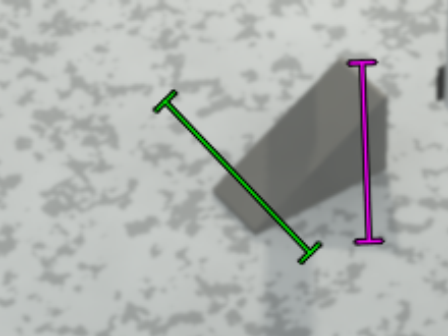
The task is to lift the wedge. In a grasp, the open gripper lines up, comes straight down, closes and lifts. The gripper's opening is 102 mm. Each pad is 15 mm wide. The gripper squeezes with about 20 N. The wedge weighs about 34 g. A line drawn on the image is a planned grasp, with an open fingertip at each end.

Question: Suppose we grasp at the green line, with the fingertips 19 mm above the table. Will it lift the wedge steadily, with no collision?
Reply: No
